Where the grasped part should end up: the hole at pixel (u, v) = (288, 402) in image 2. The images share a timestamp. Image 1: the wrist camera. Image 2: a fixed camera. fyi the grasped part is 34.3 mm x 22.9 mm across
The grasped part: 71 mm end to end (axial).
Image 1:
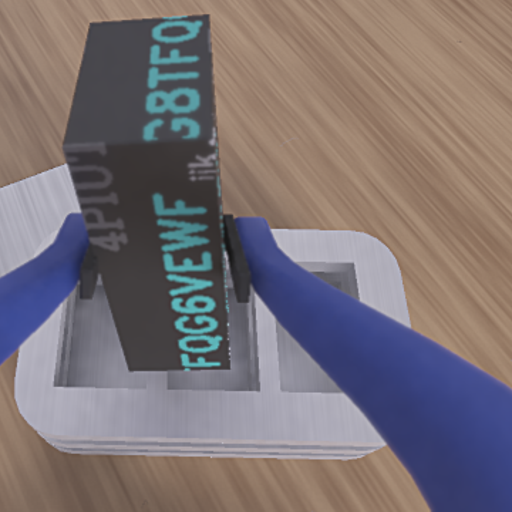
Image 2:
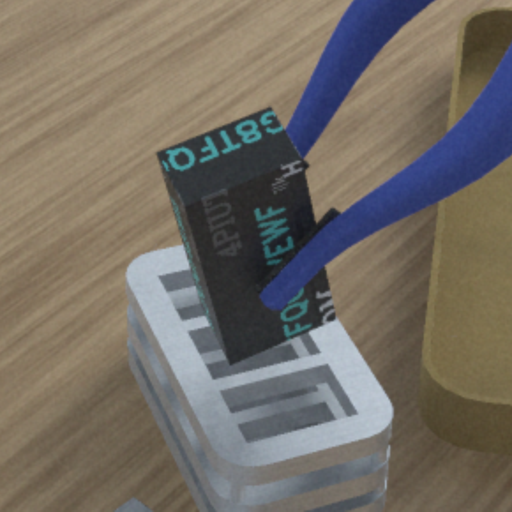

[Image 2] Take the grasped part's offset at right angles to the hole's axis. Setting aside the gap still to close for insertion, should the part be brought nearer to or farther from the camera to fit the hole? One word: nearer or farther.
nearer

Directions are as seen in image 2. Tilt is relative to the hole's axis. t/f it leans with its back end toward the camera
true

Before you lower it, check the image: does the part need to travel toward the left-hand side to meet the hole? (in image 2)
No

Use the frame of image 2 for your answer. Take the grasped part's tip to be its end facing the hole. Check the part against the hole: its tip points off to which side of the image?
Right

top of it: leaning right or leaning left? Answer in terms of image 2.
left
